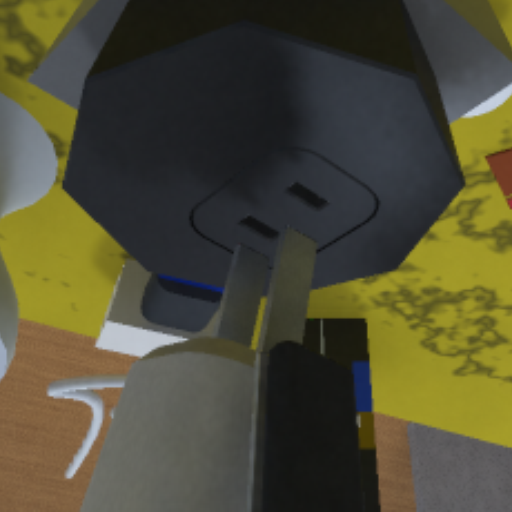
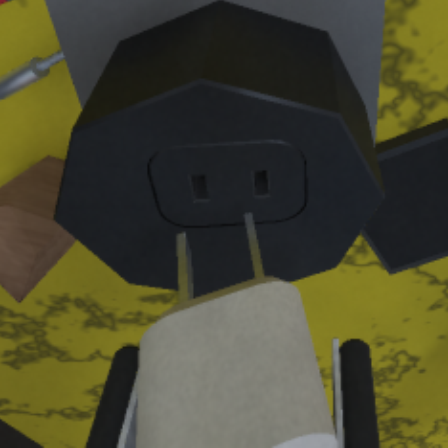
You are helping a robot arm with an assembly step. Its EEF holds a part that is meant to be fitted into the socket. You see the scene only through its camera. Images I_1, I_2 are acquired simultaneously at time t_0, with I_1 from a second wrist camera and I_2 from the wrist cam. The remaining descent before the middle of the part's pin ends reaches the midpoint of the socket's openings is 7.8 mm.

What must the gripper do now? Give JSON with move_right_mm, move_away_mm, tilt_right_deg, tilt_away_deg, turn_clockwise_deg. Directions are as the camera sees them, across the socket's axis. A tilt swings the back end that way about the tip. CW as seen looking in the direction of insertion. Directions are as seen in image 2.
{"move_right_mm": 1.5, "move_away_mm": -3.3, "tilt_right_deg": -13, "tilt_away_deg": 3, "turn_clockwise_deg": 2}
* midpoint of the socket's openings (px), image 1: (283,213)
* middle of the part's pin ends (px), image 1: (275,242)
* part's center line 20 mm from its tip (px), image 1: (244,390)
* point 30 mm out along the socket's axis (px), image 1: (270,416)
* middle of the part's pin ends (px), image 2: (217,231)
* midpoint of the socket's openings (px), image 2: (230,186)
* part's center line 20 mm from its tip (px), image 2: (230,345)
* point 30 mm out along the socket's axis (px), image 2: (210,358)
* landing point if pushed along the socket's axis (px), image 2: (221,196)
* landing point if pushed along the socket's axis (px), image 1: (278,201)
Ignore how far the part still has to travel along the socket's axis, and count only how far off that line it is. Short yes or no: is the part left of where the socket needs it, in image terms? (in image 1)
Yes
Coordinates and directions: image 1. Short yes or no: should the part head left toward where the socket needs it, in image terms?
No
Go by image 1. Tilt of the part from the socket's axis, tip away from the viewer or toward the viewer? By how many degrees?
toward, 10 deg
